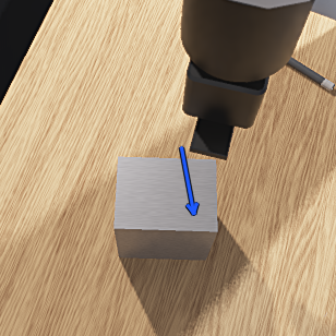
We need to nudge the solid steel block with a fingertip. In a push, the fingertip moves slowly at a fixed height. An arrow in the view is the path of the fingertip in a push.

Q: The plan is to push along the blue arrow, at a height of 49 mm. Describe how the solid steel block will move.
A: It slides, and turns clockwise by about 45° (seen from above).
